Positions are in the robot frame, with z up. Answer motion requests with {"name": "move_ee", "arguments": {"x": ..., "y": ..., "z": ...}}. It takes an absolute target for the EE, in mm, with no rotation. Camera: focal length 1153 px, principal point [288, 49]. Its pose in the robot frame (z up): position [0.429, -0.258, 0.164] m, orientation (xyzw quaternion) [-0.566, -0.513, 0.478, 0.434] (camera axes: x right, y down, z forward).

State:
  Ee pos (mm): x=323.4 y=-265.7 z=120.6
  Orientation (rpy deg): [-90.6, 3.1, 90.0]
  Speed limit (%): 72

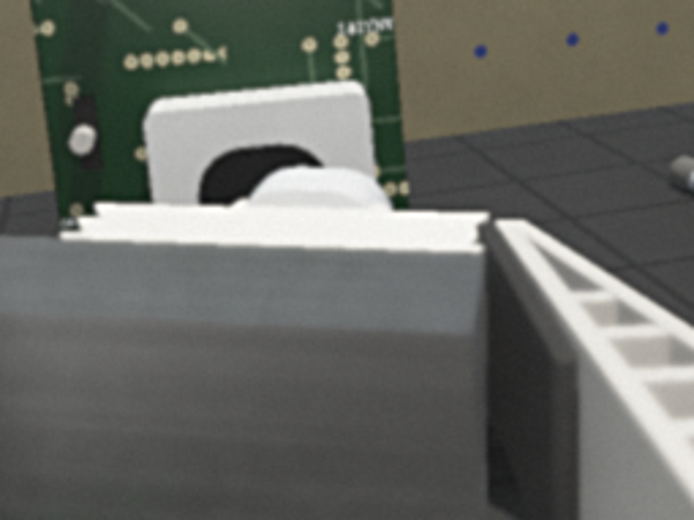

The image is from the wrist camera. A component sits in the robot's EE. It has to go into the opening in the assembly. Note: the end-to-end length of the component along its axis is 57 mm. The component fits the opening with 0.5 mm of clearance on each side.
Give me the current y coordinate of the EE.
-265.7 mm
